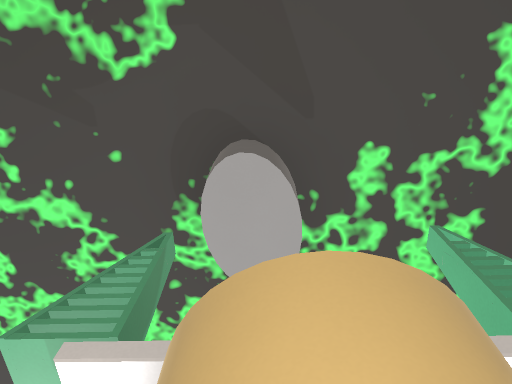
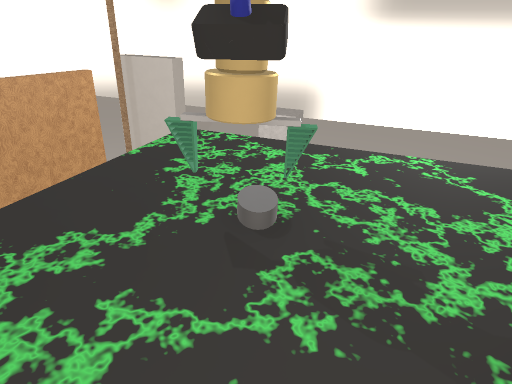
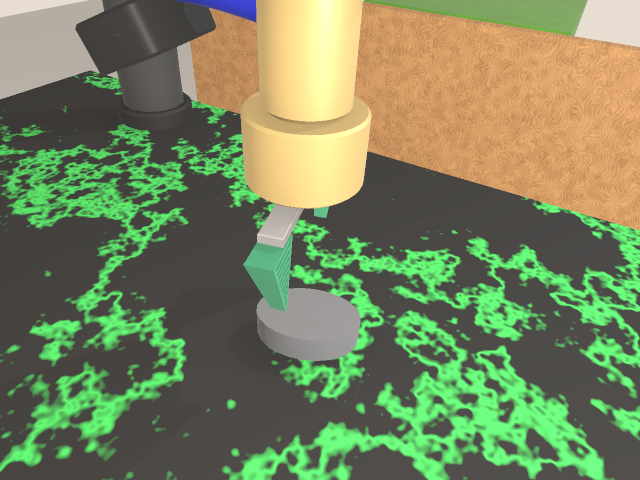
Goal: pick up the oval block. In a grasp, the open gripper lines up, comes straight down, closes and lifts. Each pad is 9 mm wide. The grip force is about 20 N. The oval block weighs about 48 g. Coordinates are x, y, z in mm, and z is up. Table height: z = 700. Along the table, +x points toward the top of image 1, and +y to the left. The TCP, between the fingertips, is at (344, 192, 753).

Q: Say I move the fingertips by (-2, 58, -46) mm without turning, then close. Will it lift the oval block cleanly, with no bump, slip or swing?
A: No.

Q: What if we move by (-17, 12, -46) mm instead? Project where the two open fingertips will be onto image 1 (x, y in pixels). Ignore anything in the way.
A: (173, 226) and (361, 221)

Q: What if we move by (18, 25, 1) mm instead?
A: (97, 198) and (364, 190)

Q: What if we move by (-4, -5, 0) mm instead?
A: (188, 252) and (439, 247)
